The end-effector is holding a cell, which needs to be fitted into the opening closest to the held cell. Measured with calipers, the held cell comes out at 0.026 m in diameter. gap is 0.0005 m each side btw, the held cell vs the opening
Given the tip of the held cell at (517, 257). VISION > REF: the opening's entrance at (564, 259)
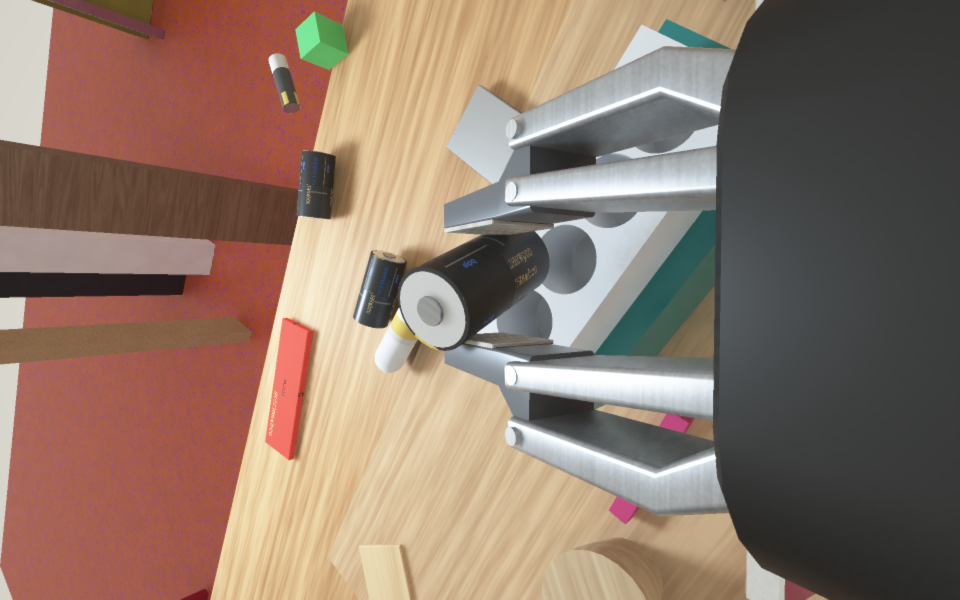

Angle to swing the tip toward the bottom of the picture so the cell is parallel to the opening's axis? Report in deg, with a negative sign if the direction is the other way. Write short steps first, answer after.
Tip at (517, 257)
50 mm back along its center line: (431, 310)
If it were straight, that would be at (421, 250)
The difference has a component of 59.4 px toward the bottom of the picture
At about 3.52 px/mm, that's 59.4 / 3.52 = 16.9 mm
Its rear end leans asin(16.9 / 50) = 20° that way, so its tip points toward the top of the picture
So: 20
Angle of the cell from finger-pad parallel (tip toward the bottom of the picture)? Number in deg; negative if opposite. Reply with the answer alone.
-20
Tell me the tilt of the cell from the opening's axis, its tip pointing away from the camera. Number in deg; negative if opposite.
3
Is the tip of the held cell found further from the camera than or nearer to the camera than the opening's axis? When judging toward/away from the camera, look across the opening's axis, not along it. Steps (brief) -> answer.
Tip at (517, 257), opening at (564, 259)
Gap along the axis ≈ 23.5 mm
Pushed straight in, it lands at (549, 259)
Its miss has a component of 14.6 px further from the camera
Scale that way ≈ 2.28 px/mm
Offset = 14.6 / 2.28 = 6.4 mm
So: further
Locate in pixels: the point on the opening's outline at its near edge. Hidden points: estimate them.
(596, 262)
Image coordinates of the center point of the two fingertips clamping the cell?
(473, 284)
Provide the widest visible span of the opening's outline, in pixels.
70 px
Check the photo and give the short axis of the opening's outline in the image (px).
62 px
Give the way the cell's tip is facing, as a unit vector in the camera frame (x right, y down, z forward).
[0.54, -0.36, 0.76]
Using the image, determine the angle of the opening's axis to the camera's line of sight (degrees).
28°
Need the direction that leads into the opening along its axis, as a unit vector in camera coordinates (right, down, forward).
[0.60, -0.02, 0.80]
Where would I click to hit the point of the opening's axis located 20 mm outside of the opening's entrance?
(537, 257)
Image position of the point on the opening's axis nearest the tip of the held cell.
(532, 257)
